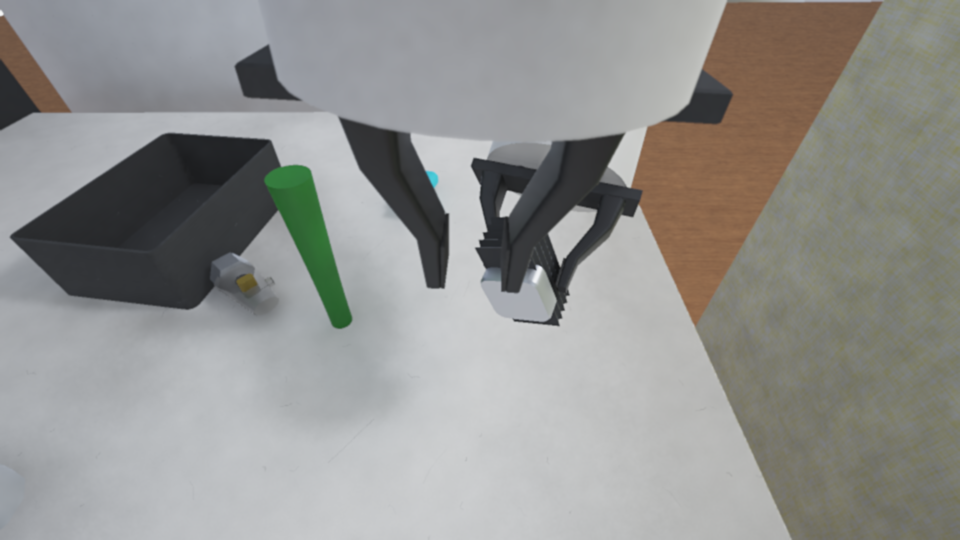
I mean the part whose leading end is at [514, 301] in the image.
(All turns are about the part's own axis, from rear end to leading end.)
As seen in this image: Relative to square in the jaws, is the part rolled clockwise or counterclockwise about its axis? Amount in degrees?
Counterclockwise, 20°

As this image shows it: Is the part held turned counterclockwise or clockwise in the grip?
Counterclockwise

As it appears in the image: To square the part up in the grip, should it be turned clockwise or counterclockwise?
Clockwise

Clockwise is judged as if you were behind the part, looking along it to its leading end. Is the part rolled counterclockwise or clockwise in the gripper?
Clockwise
